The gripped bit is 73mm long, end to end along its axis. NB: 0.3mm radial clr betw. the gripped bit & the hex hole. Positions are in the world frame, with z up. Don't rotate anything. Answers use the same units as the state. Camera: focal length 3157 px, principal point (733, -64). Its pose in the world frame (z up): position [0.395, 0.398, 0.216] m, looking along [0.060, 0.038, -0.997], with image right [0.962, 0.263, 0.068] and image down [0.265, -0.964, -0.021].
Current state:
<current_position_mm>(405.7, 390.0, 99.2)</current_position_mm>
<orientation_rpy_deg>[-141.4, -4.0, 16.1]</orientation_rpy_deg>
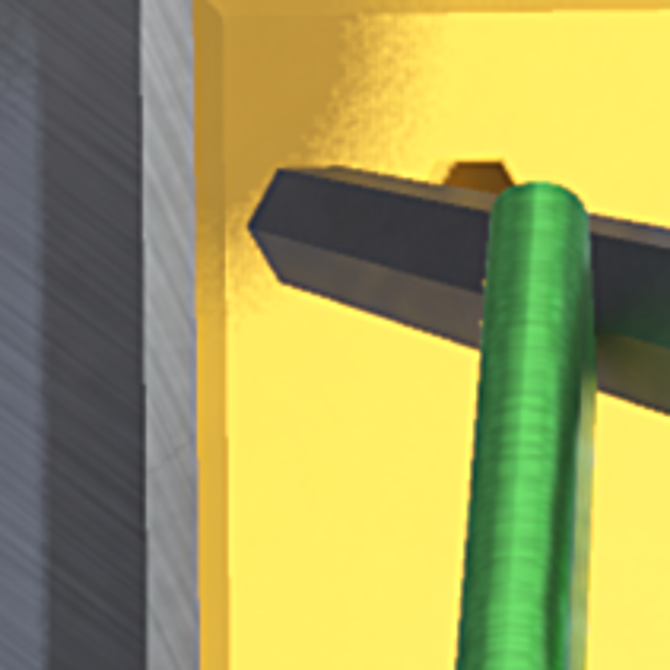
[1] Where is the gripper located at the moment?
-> (405.7, 390.0, 99.2)
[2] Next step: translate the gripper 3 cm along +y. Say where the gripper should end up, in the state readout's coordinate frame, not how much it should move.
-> (405.7, 420.0, 99.2)
